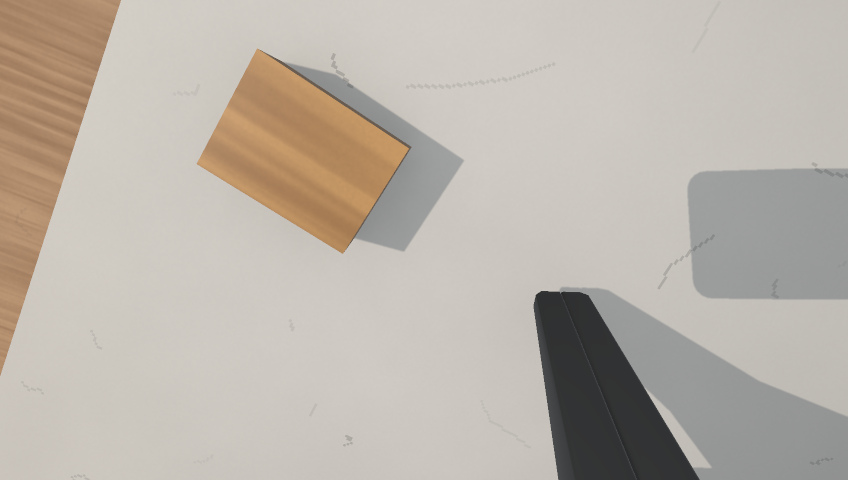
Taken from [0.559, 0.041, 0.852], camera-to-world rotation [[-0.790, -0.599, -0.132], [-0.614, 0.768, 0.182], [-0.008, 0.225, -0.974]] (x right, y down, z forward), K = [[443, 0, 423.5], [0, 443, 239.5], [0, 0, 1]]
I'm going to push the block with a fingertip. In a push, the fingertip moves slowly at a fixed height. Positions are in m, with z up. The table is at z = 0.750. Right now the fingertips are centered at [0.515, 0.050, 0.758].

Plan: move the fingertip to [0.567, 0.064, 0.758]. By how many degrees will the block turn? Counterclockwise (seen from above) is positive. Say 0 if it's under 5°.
-22
